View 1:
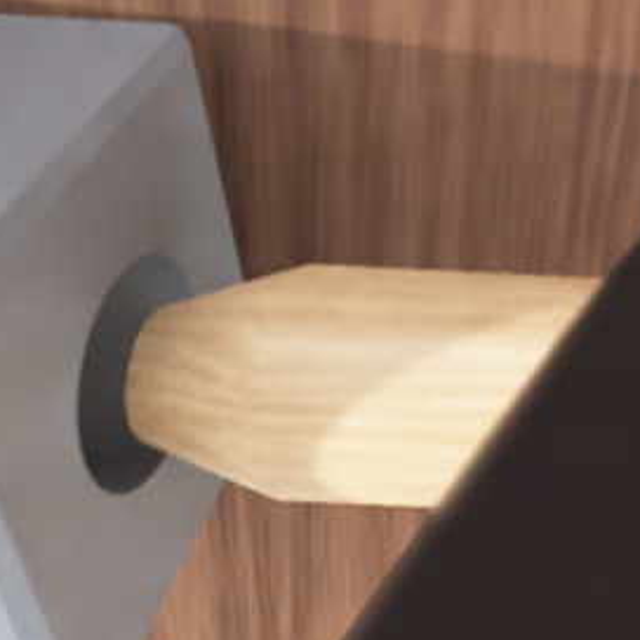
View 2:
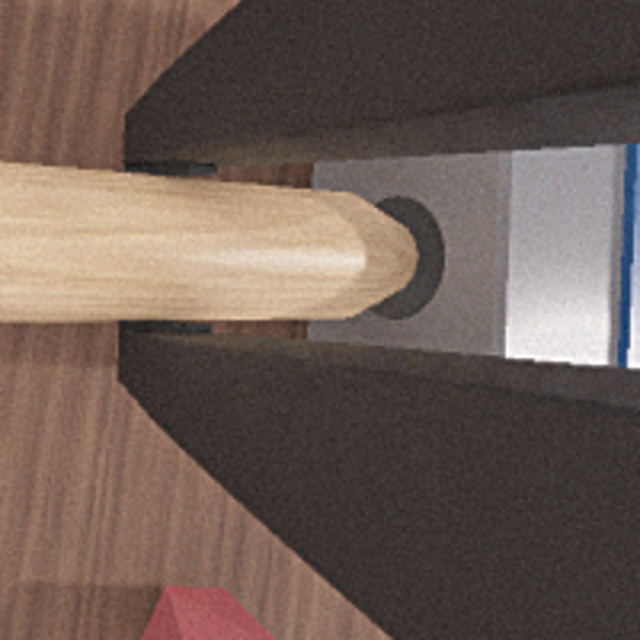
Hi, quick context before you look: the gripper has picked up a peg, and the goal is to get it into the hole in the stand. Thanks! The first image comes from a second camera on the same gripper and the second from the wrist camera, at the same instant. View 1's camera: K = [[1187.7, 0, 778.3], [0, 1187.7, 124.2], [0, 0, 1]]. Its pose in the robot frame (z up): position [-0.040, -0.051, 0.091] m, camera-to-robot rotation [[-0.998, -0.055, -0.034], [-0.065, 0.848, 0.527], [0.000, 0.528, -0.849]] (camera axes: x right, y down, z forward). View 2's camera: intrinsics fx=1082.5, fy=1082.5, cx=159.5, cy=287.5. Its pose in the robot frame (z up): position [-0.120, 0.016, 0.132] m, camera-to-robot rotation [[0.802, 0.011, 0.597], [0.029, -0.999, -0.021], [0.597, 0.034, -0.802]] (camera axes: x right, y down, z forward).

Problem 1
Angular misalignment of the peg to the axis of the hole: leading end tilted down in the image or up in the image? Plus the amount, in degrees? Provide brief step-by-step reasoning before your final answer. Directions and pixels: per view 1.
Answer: Leading end at (160, 373)
20 mm back along its center line: (414, 385)
If it were straight, that would be at (414, 385)
The difference has a component of 0.3 px up in the image
At about 12.84 px/mm, that's 0.3 / 12.84 = 0.0 mm
Its rear end leans asin(0.0 / 20) = 0° that way
=> 0°
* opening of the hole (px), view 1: (142, 371)
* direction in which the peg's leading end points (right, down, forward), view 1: [-1.00, -0.05, -0.03]
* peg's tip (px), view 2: (389, 257)
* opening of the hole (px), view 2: (395, 257)
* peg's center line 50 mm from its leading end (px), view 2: (115, 246)
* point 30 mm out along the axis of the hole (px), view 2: (246, 251)
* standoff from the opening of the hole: 1.4 mm
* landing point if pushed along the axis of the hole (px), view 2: (395, 257)
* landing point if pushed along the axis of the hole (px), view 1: (142, 372)
